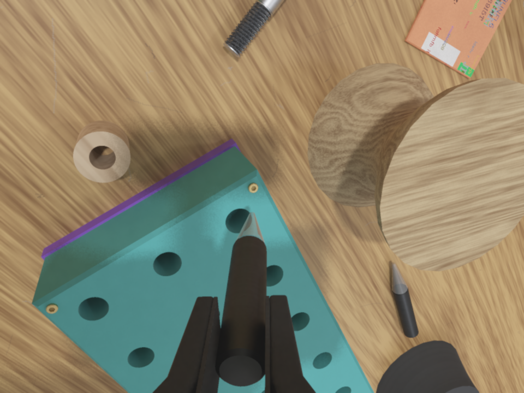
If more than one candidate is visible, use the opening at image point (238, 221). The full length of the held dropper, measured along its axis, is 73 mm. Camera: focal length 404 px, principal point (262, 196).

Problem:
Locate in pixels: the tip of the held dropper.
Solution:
(252, 214)
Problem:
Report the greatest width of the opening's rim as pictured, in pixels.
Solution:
28 px
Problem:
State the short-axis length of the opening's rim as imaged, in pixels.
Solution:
24 px
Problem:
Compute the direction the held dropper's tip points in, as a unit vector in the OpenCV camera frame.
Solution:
[0.01, -0.41, 0.91]
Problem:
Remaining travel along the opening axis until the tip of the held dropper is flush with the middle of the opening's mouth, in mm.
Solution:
21.7 mm
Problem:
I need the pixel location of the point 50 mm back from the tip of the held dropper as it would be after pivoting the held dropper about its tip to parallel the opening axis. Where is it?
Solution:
(306, 291)
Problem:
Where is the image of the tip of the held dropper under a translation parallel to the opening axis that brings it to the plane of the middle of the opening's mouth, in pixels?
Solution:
(237, 193)
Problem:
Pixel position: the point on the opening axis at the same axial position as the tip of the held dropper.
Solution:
(253, 245)
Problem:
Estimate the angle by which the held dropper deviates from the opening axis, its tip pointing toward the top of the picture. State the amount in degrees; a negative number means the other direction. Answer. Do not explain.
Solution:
1
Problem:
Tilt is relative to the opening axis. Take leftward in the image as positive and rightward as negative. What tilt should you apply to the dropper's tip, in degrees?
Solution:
19°
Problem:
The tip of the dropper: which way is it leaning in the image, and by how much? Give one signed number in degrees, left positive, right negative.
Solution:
-19°
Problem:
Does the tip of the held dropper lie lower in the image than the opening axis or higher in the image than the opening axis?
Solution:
Higher
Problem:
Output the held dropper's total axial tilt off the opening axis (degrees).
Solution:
19 degrees
